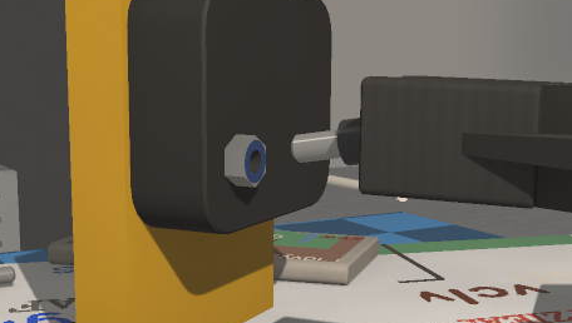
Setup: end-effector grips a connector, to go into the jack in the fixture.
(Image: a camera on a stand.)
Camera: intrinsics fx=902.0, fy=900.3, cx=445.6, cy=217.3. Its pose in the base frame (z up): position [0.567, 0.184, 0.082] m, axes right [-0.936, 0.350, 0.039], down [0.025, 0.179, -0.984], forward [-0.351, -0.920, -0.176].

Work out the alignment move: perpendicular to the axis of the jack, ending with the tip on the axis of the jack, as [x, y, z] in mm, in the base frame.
[-20.5, -27.2, -7.8]
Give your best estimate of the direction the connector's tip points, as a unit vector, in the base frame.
[0.78, -0.59, -0.18]
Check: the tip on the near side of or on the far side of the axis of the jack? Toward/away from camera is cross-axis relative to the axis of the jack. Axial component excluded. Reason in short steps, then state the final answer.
Tip at (295, 149), jack at (255, 161)
Gap along the axis ≈ 27.1 mm
Pushed straight in, it lands at (174, 140)
Its miss has a component of 81.2 px to the near side
Scale that way ≈ 2.34 px/mm
Offset = 81.2 / 2.34 = 34.7 mm
Answer: near side
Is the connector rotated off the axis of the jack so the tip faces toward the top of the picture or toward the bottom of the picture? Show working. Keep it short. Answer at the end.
Tip at (295, 149)
10 mm back along its center line: (342, 143)
If it were straight, that would be at (342, 152)
The difference has a component of 9.1 px toward the top of the picture
At about 5.18 px/mm, that's 9.1 / 5.18 = 1.8 mm
Its back end leans asin(1.8 / 10) = 10° that way, so its tip points toward the bottom of the picture
Answer: down
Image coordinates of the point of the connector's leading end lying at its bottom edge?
(296, 158)
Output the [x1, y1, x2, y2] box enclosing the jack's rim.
[249, 149, 261, 173]
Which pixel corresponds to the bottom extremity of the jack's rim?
(254, 173)
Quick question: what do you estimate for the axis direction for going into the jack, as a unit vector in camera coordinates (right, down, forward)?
[-0.96, -0.09, 0.27]
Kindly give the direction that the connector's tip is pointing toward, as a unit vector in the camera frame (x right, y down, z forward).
[-0.95, 0.09, 0.30]
